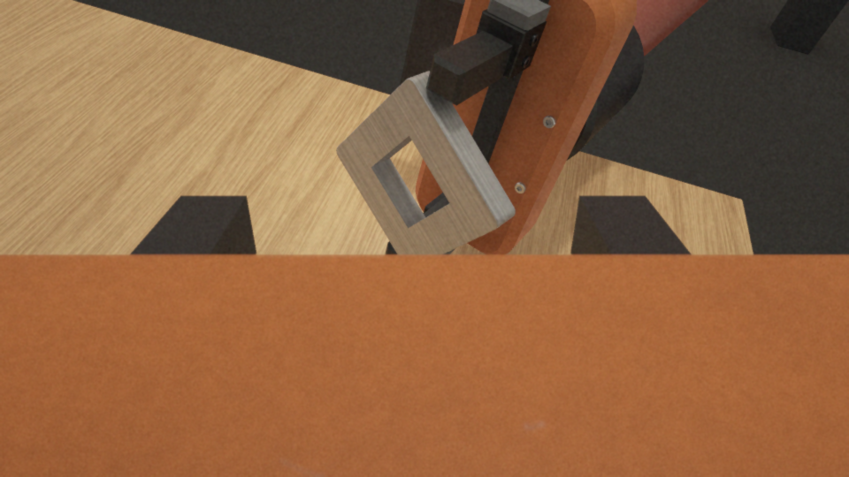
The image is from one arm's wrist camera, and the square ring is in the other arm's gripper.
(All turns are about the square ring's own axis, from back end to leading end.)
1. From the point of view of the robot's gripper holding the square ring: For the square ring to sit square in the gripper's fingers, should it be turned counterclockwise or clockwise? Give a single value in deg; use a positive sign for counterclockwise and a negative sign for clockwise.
-31

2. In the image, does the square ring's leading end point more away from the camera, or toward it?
Toward
